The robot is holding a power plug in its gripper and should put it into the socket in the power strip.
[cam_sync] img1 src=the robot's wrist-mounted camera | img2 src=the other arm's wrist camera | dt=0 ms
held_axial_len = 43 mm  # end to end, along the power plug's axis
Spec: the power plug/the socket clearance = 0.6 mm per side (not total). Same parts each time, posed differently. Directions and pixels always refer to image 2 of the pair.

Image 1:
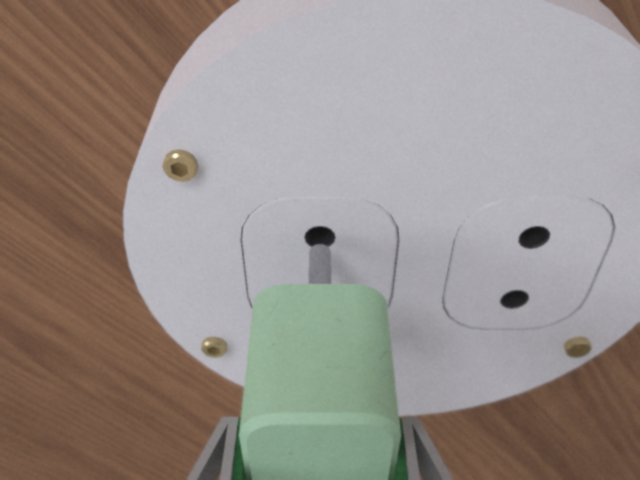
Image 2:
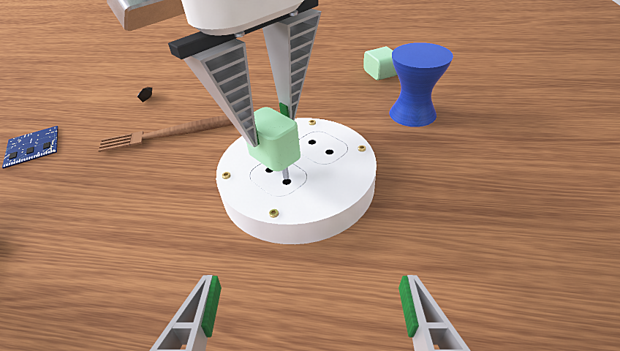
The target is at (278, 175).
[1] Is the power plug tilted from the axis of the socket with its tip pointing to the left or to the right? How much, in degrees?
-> 0 deg

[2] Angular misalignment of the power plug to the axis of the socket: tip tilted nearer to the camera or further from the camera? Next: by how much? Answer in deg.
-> 0 deg

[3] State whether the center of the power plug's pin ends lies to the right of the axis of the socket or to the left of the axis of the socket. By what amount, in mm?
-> 0.0 mm

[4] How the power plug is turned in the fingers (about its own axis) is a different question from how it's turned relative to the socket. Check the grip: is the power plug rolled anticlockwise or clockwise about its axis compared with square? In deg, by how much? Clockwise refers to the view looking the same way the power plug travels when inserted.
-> 0 deg
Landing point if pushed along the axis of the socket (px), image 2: (278, 175)
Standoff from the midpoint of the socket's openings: 3.8 mm

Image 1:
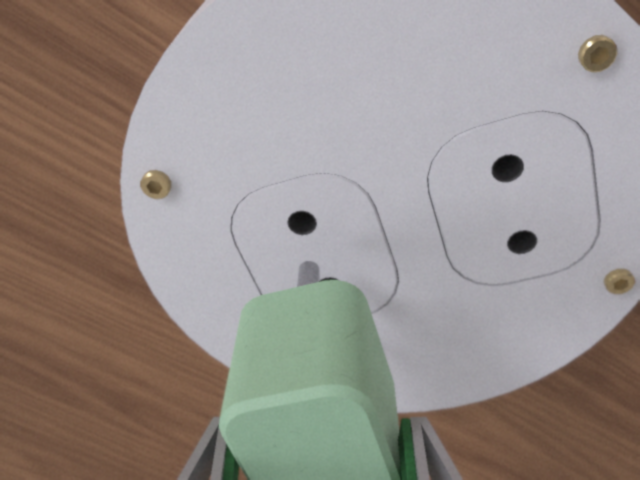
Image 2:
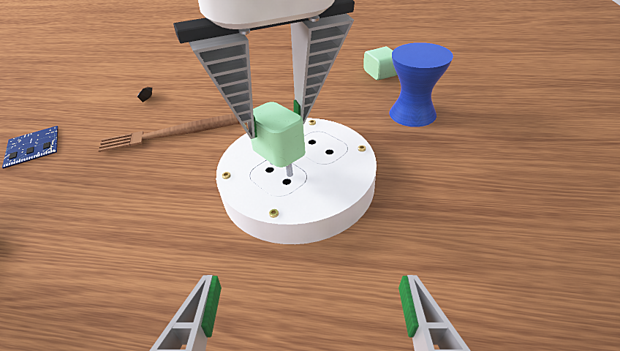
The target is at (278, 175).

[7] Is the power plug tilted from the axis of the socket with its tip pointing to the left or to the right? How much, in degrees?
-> 1 deg left

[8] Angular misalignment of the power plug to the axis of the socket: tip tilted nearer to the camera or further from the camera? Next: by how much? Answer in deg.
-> 2 deg nearer

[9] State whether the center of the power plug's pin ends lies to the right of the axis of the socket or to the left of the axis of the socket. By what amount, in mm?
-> 3.0 mm right

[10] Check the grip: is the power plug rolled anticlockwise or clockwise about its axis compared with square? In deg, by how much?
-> 17 deg anticlockwise
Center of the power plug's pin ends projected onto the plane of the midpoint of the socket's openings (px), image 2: (282, 179)
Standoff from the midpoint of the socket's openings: 9.5 mm

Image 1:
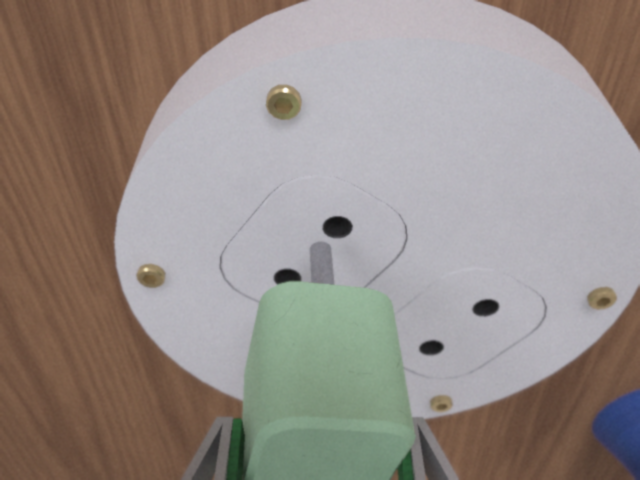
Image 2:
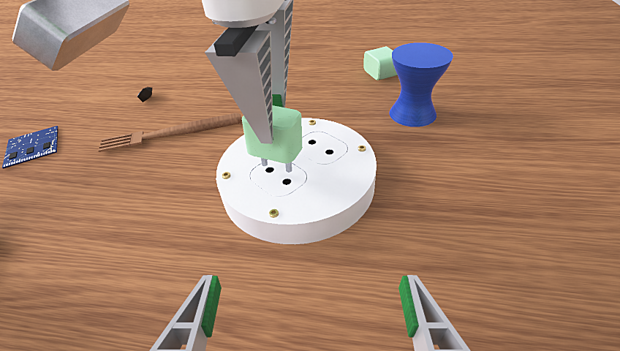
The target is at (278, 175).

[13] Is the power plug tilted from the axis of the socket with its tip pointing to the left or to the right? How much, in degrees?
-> 3 deg left

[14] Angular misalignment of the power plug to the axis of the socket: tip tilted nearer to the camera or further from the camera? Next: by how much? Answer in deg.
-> 2 deg nearer

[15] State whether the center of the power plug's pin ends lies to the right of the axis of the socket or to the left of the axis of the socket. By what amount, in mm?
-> 0.0 mm

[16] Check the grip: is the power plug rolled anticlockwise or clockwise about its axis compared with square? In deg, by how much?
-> 12 deg clockwise
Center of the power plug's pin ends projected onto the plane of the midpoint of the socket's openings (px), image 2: (278, 175)
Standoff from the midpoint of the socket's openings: 7.5 mm

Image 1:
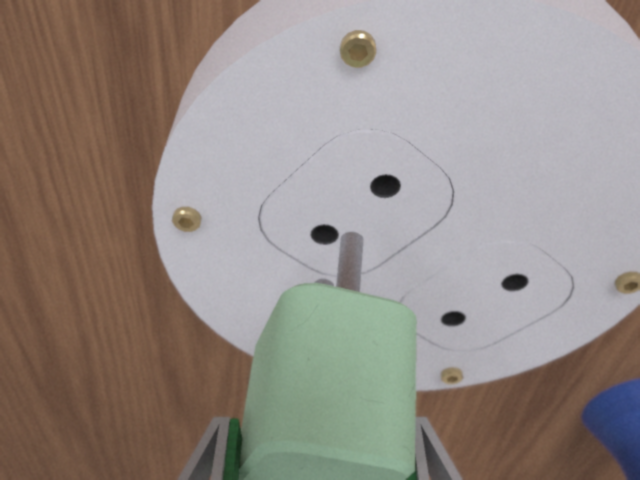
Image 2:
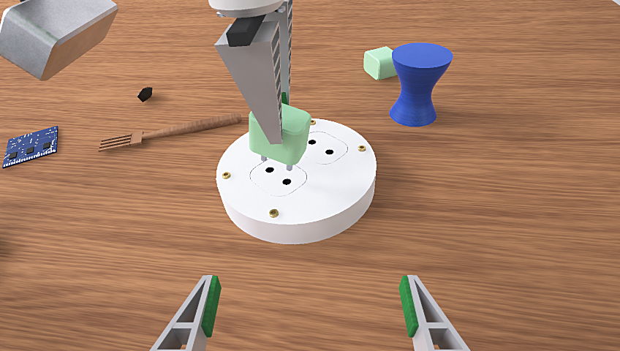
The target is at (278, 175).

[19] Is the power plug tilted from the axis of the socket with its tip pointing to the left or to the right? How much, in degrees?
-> 10 deg left

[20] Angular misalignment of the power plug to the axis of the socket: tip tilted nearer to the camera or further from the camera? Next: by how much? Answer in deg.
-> 7 deg further

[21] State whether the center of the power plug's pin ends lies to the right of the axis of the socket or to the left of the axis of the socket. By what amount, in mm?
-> 0.3 mm right

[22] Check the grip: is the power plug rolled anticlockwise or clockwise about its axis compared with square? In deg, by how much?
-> 16 deg clockwise
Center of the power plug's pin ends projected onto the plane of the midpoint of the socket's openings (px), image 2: (279, 178)
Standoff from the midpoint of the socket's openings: 13.7 mm

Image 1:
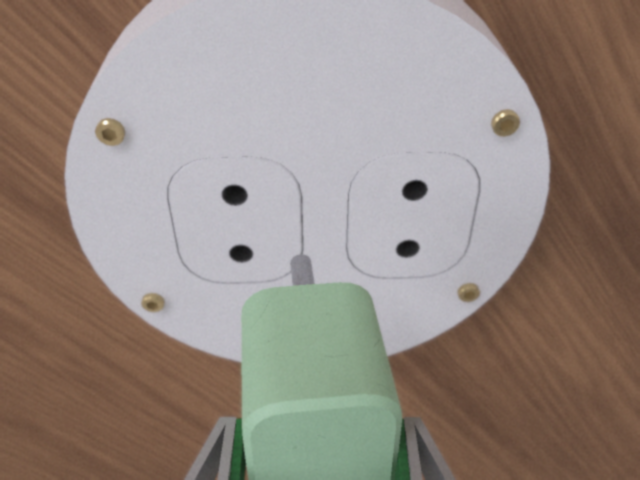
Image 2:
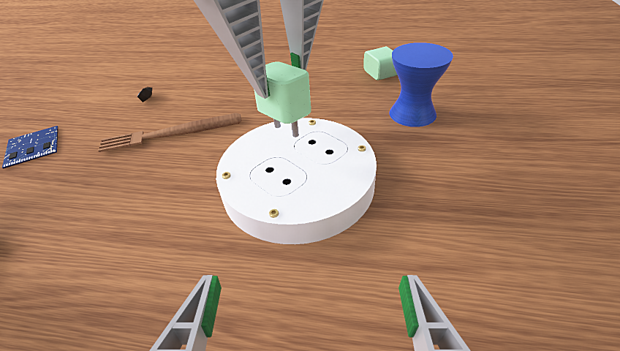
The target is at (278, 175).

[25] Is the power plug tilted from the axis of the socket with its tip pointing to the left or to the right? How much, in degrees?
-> 1 deg left

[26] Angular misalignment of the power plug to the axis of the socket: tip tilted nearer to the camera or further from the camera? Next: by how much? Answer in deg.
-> 5 deg nearer

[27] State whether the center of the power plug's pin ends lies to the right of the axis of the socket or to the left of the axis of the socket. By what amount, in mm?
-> 10.7 mm right

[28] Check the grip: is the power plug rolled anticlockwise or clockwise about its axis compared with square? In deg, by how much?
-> 0 deg
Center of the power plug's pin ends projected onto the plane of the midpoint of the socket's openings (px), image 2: (290, 163)
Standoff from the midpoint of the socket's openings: 28.8 mm

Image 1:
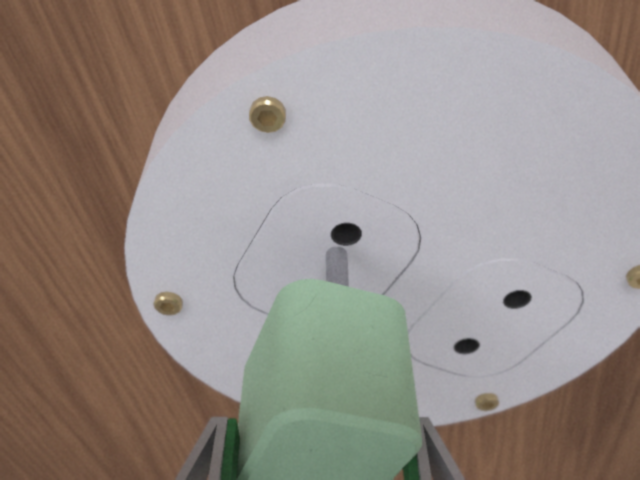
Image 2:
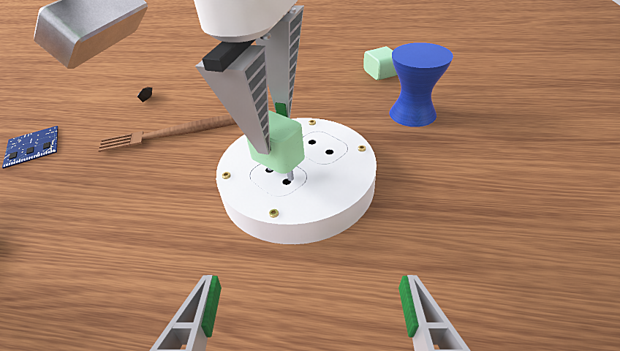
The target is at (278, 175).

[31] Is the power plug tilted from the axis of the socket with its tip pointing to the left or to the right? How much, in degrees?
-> 0 deg

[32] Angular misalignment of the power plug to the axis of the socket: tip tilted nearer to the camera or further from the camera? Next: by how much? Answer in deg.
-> 1 deg further

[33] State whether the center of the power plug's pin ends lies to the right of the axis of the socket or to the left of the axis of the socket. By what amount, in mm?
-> 2.0 mm right

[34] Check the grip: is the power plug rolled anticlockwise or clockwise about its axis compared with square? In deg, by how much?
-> 19 deg clockwise
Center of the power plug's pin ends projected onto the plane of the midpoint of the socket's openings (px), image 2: (281, 177)
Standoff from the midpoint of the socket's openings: 2.9 mm
